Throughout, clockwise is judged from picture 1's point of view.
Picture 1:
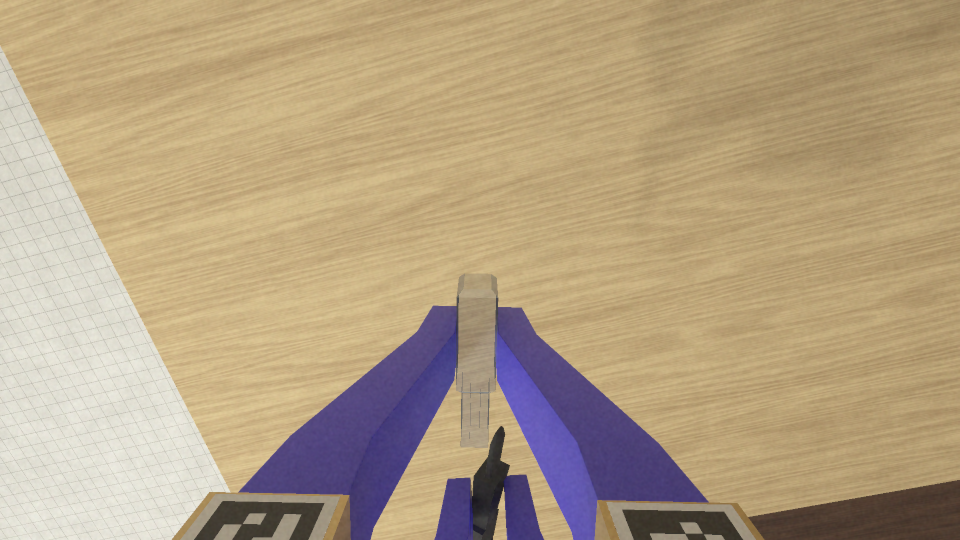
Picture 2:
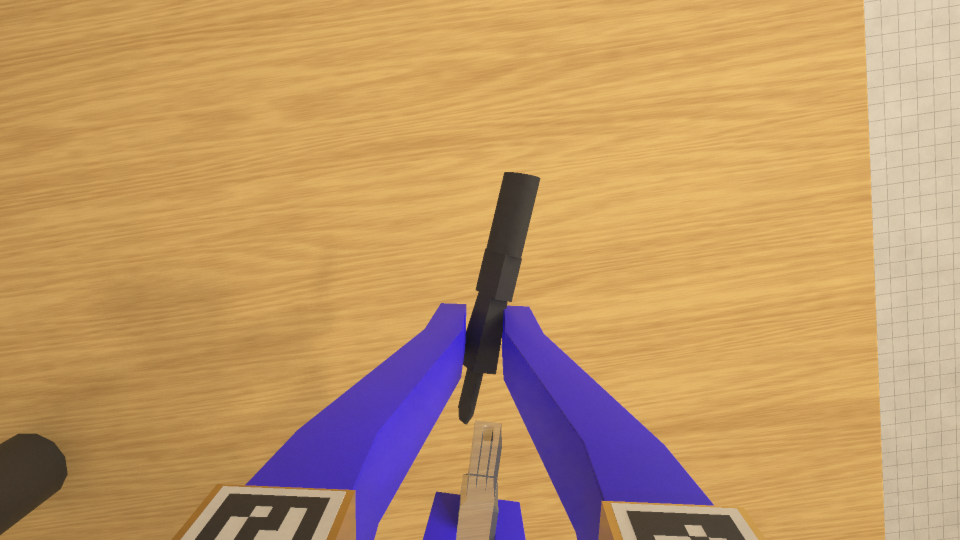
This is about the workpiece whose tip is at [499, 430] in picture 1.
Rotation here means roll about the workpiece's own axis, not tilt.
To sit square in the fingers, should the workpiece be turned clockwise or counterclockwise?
Counterclockwise

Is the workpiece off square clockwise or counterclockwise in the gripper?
Clockwise
